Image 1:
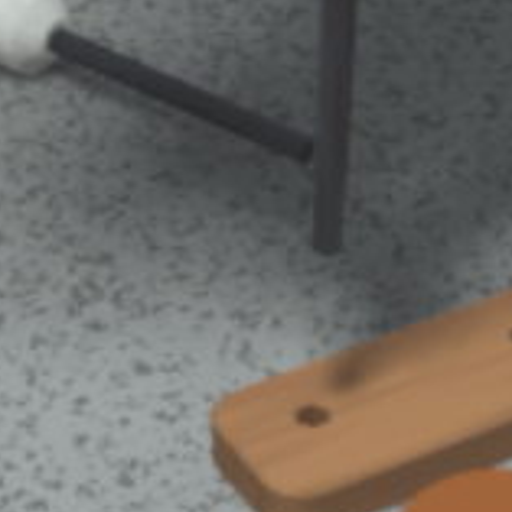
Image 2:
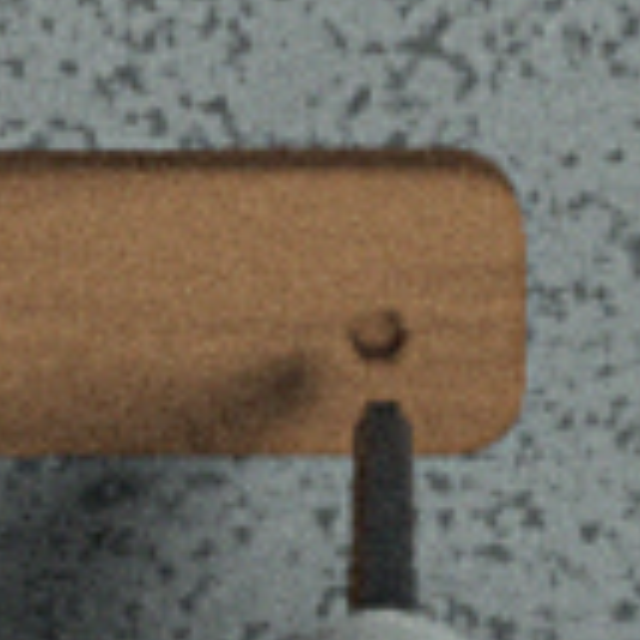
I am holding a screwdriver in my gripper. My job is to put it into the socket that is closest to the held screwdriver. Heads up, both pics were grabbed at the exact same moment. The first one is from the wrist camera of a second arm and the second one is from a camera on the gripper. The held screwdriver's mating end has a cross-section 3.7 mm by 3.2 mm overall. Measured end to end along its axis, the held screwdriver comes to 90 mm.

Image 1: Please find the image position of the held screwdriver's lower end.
(326, 248)

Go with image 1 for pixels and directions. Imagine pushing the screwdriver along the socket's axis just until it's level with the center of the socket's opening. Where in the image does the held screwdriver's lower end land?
(324, 426)

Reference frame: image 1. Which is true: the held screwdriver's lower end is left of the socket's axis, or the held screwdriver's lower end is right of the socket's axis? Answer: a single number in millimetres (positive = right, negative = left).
1.4

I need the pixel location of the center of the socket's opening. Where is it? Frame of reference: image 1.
(312, 413)

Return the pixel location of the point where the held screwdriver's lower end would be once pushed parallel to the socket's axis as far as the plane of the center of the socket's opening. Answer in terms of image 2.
(378, 300)

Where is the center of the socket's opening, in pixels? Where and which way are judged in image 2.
(377, 339)

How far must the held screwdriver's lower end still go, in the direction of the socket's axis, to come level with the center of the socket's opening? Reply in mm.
25.2 mm

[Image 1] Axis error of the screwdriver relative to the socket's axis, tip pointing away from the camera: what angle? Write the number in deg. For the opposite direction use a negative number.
1

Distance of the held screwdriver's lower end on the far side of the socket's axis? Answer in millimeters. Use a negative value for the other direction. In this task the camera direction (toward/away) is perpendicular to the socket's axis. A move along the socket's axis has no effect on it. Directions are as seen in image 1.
-2.4

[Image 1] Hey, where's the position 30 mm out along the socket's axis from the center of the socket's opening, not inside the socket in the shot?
(314, 199)

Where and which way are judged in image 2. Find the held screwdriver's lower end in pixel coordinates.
(382, 426)

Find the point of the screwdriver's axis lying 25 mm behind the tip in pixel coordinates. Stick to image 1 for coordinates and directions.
(336, 57)
